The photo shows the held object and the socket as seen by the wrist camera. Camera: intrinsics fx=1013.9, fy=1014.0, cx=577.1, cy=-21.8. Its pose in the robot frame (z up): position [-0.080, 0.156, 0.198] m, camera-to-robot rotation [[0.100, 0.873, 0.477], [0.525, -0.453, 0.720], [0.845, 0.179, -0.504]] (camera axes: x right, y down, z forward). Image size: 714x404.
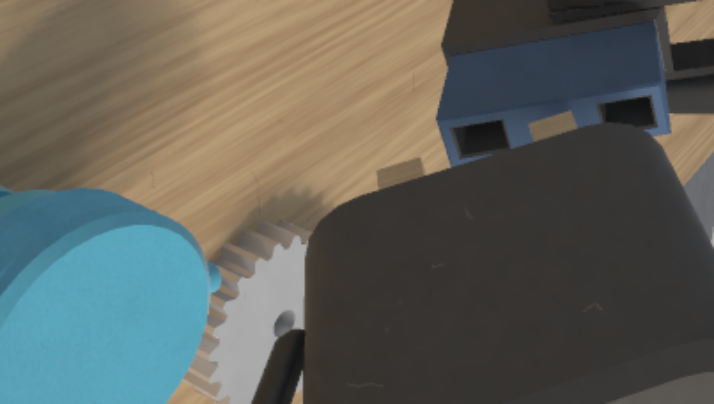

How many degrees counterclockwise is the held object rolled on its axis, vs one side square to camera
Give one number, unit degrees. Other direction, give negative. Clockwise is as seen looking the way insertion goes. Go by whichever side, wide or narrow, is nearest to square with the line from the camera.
+3
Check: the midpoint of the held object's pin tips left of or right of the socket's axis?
Left
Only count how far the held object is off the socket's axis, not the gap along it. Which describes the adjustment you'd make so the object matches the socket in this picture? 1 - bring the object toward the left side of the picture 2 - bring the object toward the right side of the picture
2
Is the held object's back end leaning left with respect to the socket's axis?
No
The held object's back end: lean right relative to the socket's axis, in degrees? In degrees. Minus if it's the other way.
+14
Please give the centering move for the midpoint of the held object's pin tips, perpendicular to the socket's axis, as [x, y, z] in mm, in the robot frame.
[1.3, 5.4, 9.0]
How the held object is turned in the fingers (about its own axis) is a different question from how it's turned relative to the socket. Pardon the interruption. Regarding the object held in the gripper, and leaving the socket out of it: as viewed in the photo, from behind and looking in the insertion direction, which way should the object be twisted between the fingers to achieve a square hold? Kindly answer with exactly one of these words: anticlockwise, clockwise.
clockwise
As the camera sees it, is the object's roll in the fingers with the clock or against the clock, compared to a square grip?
against the clock
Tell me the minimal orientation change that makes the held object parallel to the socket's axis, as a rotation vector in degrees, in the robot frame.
[14, -1, -1]
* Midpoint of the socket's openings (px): (553, 127)
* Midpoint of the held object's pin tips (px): (477, 149)
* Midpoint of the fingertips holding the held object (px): (535, 340)
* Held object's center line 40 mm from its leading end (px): (529, 366)
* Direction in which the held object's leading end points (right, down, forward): [-0.23, -0.44, 0.87]
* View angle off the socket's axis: 35°
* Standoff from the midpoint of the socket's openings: 0.57 cm
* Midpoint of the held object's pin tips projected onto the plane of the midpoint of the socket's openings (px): (481, 125)
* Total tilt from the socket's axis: 14°
